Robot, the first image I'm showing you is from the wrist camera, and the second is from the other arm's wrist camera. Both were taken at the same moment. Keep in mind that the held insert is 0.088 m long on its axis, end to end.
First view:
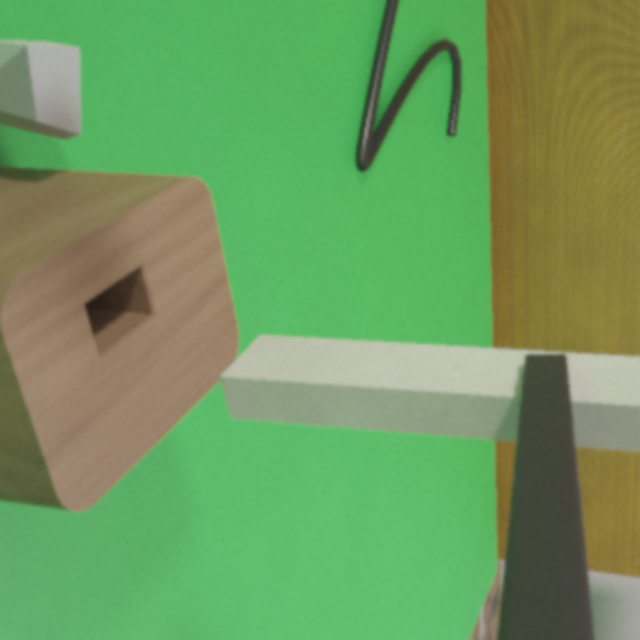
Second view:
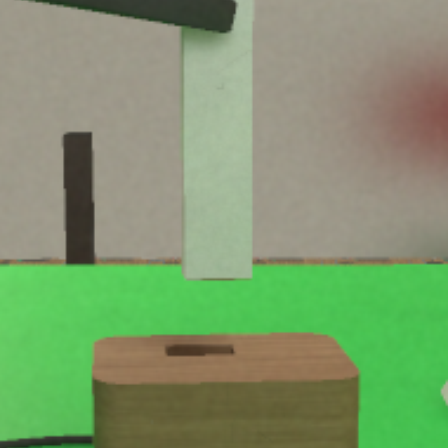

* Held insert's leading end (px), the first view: (243, 375)
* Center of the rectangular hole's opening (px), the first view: (122, 309)
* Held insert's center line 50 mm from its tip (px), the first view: (465, 390)
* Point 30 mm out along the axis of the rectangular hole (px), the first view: (252, 321)
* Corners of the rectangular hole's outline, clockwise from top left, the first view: (86, 304), (142, 266), (154, 314), (101, 356)
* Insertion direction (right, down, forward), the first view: [-0.98, -0.08, 0.19]
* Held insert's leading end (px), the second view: (216, 277)
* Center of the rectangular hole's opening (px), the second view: (200, 349)
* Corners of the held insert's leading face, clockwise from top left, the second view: (184, 275), (244, 274), (249, 279), (187, 281)
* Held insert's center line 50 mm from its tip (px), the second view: (215, 82)
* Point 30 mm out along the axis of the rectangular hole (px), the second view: (199, 243)
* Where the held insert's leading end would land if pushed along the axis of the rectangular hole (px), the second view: (216, 363)
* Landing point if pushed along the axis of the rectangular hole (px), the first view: (147, 366)

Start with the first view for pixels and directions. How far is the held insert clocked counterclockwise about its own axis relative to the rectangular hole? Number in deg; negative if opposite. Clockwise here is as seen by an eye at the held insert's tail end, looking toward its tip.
1

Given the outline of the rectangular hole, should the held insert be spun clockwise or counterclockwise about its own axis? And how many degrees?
Clockwise, 1 deg

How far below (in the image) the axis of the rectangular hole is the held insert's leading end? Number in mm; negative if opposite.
11.5

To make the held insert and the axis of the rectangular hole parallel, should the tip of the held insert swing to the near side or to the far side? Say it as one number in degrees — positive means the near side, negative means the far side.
1

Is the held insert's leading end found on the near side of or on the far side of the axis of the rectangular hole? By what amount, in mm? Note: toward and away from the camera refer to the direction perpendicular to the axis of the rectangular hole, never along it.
Far side, 11.0 mm

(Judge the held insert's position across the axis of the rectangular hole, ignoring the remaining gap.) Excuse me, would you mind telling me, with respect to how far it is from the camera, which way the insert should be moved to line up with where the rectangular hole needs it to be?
Nearer the camera

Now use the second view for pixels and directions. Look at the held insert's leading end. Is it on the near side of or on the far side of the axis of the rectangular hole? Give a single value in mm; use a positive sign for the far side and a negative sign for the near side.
-15.3

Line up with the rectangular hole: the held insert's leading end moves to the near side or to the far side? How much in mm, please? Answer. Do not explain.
Far side, 15.3 mm

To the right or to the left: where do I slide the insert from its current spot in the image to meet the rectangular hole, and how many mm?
To the left, 4.4 mm
